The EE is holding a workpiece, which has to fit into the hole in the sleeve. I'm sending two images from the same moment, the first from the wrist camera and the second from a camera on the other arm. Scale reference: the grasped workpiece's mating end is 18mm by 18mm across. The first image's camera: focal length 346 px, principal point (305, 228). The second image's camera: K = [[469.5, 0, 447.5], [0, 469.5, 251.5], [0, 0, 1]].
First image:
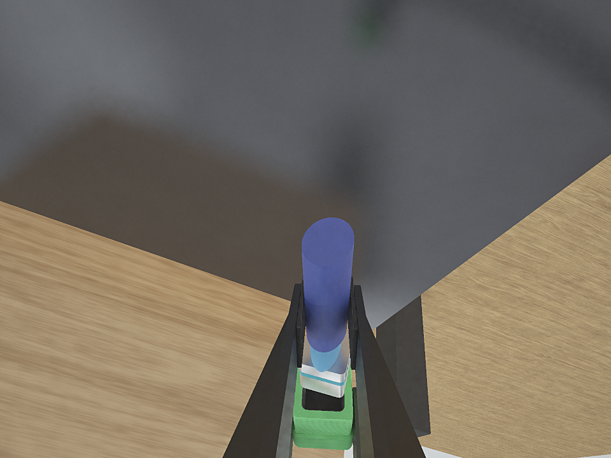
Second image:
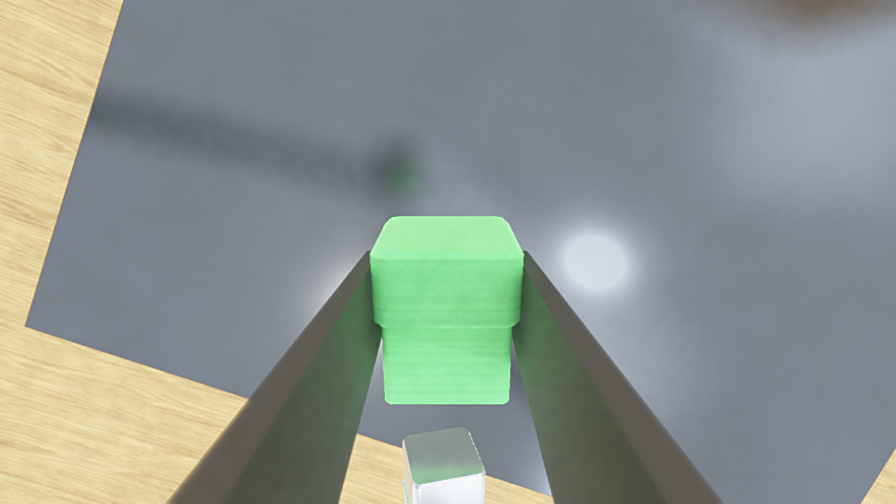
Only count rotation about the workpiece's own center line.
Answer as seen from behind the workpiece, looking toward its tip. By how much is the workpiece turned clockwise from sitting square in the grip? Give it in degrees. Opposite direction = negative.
+13.3
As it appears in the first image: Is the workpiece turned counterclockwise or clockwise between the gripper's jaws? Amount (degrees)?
Clockwise, 13.3°
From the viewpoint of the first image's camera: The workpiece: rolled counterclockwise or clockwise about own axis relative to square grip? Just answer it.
Clockwise
